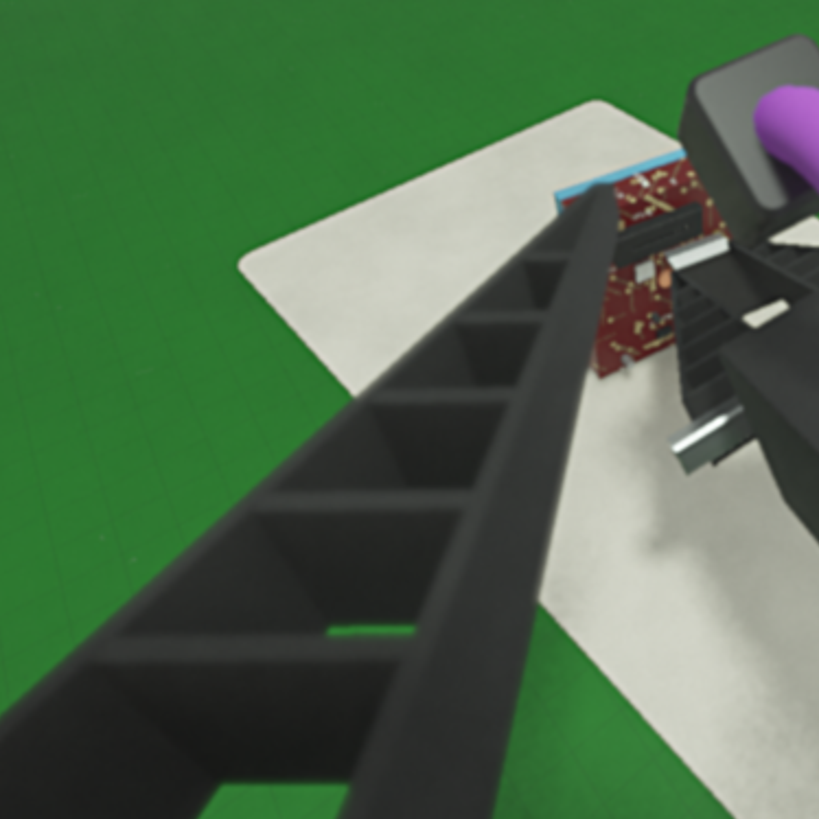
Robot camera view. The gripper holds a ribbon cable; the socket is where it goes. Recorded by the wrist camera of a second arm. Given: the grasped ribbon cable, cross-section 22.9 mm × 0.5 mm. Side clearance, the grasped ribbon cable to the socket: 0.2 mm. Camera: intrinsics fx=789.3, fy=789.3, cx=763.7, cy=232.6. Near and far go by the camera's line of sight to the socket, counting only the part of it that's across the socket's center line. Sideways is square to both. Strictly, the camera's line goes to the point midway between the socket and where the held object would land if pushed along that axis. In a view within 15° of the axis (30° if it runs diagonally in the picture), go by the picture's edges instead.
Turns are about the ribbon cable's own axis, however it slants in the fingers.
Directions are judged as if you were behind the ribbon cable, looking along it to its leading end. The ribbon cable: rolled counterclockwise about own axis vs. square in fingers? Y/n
no
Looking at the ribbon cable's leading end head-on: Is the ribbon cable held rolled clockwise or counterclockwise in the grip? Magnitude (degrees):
counterclockwise, 11 deg
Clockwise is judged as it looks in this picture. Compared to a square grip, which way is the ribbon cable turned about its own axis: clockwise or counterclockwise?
clockwise
